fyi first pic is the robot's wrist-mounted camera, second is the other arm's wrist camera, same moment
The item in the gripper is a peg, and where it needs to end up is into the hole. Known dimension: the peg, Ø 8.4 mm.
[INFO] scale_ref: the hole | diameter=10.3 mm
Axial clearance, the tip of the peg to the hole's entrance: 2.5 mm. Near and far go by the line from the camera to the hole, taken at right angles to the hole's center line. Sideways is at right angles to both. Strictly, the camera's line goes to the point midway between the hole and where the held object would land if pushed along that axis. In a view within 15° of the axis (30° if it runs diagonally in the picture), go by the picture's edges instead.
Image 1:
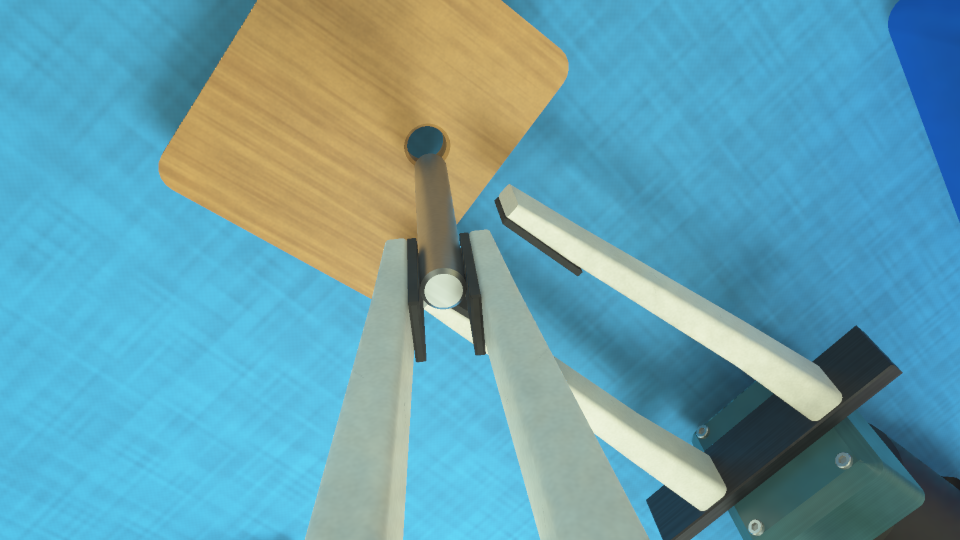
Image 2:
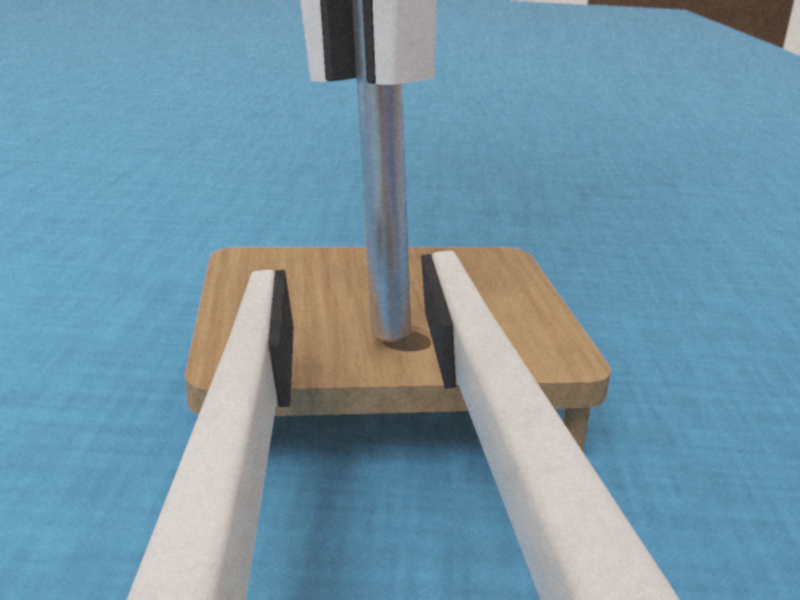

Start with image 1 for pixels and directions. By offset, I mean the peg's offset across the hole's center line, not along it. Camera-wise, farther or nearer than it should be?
Farther
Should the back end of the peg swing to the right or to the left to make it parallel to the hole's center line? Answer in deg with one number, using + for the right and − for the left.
6
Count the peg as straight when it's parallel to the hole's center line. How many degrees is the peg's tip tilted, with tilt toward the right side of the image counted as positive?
6°
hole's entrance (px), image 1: (427, 146)
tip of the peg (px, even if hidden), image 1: (430, 168)
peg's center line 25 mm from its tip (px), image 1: (434, 203)
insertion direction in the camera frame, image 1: [-0.21, -0.43, 0.88]
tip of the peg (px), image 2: (391, 334)
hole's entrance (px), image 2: (407, 337)
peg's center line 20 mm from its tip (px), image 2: (386, 241)
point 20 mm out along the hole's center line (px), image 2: (412, 249)
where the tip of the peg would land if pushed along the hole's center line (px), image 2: (390, 345)
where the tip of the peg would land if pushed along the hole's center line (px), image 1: (429, 165)
